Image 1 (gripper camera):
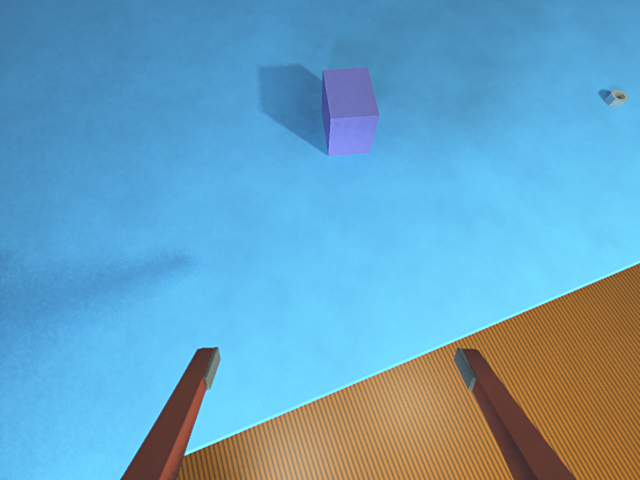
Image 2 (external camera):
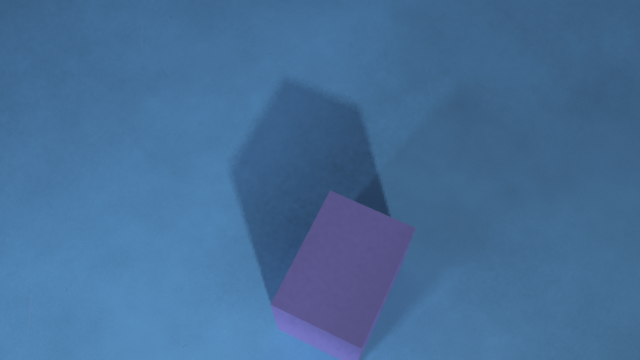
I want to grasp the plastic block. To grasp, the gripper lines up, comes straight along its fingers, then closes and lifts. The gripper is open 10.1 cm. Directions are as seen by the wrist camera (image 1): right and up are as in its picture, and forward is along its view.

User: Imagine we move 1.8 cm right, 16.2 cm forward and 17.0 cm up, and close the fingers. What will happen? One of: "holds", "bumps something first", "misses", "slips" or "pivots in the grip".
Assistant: holds
